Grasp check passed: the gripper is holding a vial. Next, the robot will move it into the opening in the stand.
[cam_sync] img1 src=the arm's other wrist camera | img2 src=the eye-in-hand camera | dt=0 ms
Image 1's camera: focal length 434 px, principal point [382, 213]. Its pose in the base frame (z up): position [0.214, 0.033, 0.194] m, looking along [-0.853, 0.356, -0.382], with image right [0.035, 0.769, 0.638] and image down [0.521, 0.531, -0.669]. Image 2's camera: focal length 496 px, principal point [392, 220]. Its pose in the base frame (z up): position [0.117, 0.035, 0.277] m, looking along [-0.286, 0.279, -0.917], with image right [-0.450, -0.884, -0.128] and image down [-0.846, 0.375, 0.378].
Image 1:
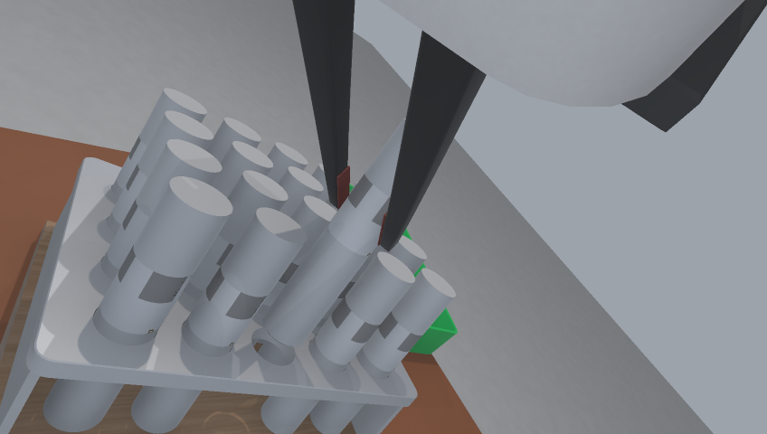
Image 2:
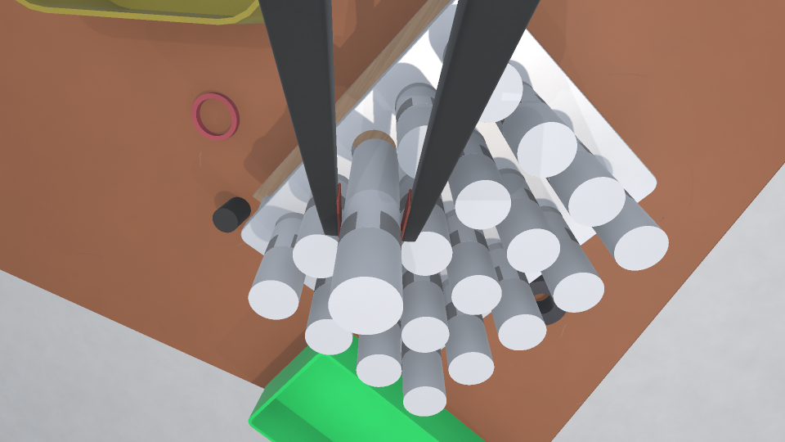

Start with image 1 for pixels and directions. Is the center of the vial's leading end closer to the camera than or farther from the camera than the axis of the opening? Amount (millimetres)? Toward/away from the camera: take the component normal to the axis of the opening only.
0.2 mm farther
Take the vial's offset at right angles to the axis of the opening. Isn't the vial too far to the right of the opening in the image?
No
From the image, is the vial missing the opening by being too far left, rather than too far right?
Yes
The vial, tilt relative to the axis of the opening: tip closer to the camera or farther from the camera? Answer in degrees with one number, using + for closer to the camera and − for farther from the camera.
+1
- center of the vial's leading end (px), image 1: [283, 329]
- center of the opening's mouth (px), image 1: [273, 346]
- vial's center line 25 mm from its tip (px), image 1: [314, 286]
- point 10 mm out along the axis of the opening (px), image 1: [285, 329]
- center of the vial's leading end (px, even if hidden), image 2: [375, 159]
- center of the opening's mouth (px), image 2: [374, 151]
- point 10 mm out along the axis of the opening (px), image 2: [373, 159]
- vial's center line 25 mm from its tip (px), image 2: [373, 183]
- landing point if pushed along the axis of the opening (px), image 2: [376, 151]
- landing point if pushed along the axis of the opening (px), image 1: [272, 344]
